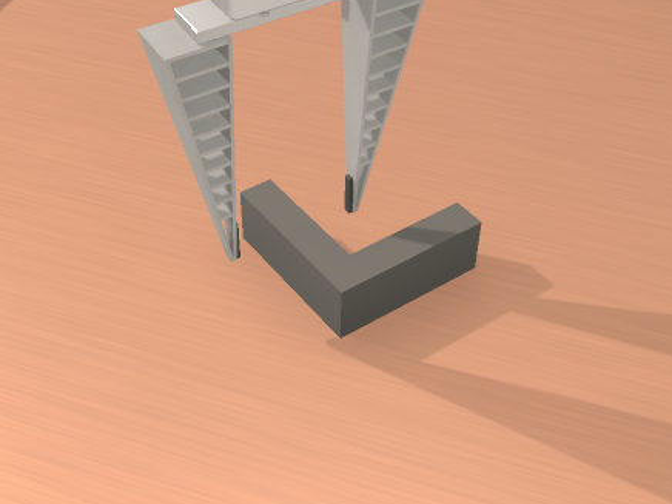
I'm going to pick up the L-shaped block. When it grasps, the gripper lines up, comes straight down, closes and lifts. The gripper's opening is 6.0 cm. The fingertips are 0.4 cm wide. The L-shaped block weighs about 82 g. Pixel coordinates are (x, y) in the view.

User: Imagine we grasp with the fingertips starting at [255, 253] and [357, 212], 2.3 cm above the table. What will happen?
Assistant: It's held firmly, and lifts cleanly.
